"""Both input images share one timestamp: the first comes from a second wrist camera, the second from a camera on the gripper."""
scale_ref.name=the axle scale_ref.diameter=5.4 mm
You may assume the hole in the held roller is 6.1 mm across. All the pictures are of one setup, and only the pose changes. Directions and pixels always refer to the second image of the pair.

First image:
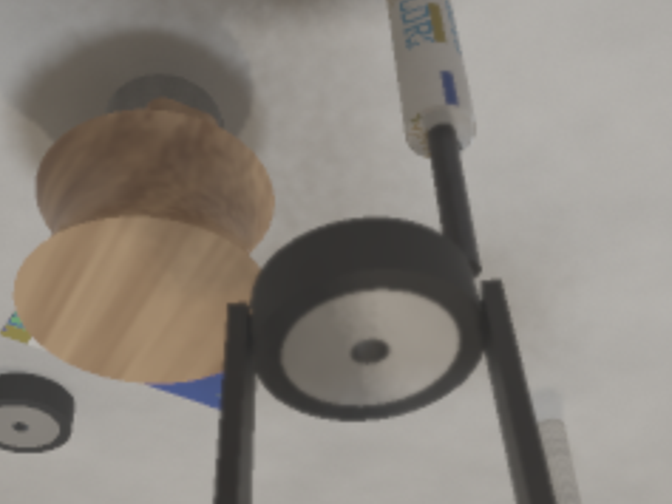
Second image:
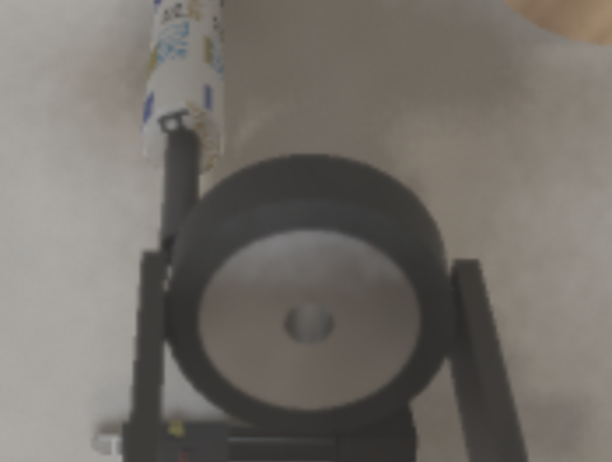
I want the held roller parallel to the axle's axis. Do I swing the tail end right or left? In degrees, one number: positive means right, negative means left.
3.5
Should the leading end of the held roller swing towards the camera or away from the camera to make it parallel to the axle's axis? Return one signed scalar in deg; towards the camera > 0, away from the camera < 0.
-2.3
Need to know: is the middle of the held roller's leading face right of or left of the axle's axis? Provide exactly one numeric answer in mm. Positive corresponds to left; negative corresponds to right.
-17
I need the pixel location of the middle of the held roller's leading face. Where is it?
(307, 271)
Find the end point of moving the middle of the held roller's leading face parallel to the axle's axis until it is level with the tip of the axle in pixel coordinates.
(306, 257)

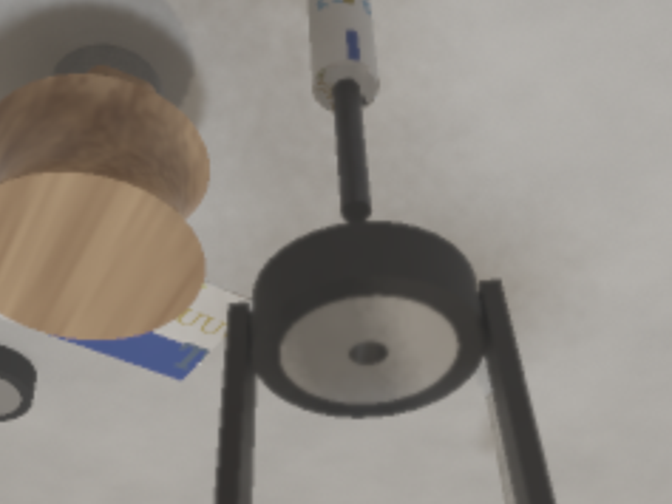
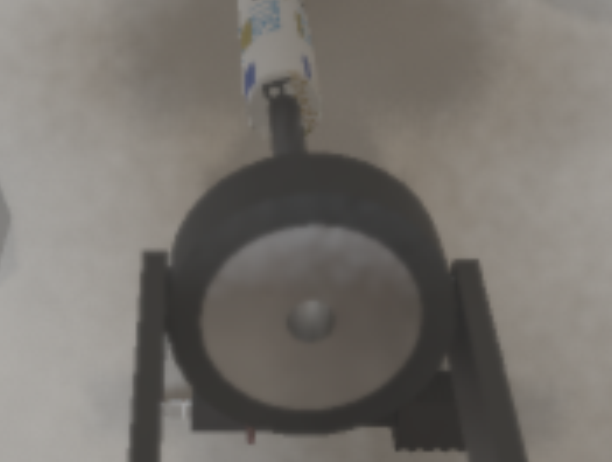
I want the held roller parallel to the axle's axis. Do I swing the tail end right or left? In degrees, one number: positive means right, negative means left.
0.0
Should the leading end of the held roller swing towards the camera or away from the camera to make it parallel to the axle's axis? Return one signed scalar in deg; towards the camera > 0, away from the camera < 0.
0.0
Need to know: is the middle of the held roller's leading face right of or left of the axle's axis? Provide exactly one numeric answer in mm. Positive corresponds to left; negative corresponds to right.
0
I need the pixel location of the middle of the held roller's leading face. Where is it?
(304, 272)
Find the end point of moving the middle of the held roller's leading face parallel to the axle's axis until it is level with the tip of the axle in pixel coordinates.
(296, 203)

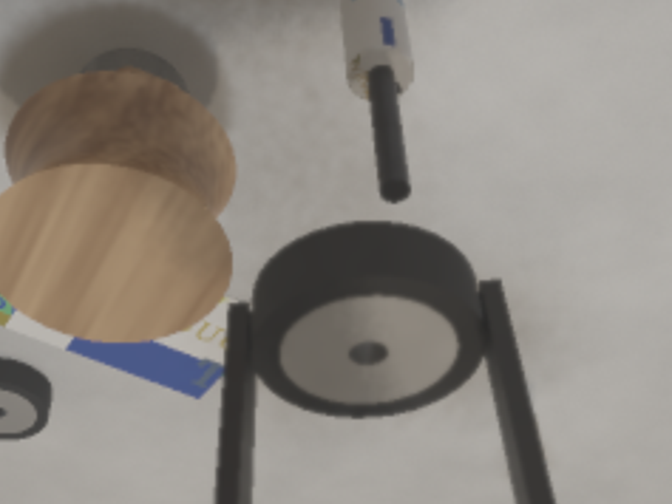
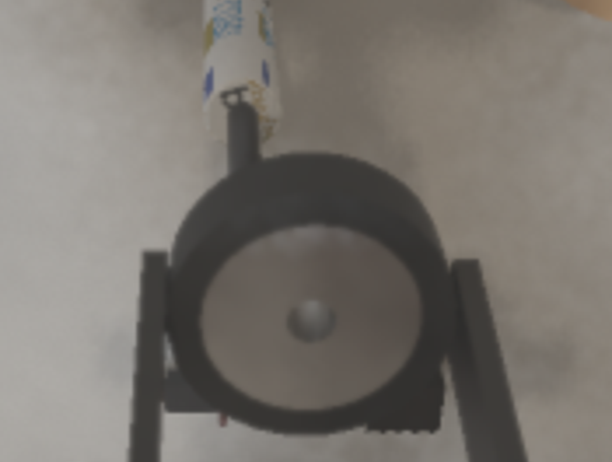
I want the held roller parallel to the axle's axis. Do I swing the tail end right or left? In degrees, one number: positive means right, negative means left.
-0.3
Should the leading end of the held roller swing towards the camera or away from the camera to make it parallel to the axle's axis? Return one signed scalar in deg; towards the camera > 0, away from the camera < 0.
2.7
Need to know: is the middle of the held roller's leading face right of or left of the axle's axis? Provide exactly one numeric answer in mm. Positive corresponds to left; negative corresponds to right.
-7
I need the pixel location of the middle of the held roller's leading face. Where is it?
(304, 272)
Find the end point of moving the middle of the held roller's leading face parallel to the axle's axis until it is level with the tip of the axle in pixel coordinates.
(296, 196)
